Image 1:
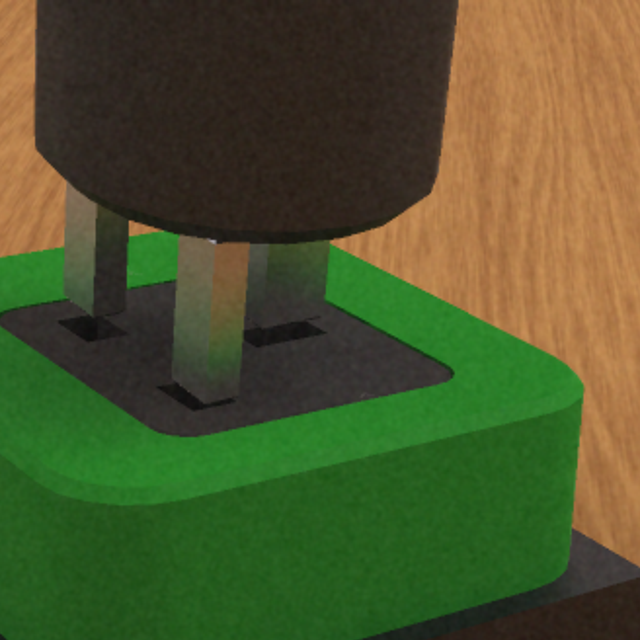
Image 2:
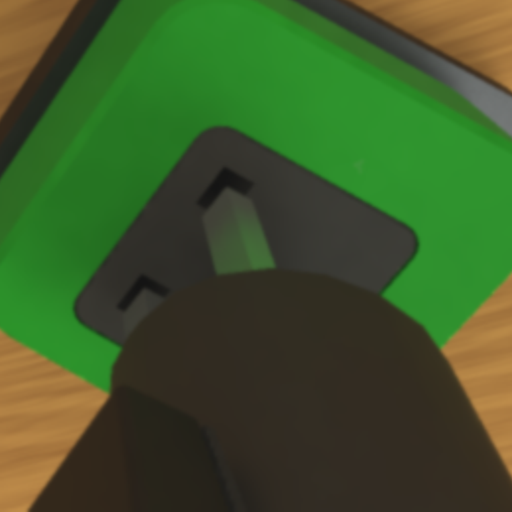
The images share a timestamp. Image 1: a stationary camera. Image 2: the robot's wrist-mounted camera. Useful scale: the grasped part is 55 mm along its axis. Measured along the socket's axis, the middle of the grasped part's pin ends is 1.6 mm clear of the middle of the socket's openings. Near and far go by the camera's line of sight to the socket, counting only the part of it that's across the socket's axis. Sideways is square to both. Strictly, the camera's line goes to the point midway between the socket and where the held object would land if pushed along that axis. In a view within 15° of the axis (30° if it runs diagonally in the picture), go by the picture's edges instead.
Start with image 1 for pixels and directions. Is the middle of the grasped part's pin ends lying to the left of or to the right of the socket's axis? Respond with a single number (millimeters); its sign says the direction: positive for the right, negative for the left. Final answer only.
0.4

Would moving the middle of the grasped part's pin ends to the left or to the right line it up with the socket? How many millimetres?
Left, 0.4 mm

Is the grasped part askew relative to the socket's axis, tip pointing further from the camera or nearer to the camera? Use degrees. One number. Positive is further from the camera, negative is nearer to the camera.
5

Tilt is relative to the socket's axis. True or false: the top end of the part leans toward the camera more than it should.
True

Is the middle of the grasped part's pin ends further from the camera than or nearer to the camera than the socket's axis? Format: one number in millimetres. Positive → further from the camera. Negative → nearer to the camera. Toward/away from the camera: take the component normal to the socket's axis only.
-0.2

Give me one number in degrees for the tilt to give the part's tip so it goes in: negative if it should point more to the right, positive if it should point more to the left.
-3°

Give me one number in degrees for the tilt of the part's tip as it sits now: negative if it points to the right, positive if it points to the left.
+3°
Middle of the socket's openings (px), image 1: [220, 344]
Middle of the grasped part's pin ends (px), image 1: [224, 331]
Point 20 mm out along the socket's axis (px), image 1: [222, 161]
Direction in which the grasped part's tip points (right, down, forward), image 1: [-0.10, 0.85, 0.52]
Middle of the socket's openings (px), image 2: [238, 278]
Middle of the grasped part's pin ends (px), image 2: [241, 287]
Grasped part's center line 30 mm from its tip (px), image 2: [294, 472]
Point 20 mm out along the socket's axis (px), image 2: [279, 378]
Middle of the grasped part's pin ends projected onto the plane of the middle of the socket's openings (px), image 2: [238, 280]
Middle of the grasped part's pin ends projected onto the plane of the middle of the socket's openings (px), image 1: [224, 345]

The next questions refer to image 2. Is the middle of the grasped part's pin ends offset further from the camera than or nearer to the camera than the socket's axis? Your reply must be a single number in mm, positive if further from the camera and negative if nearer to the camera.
0.4
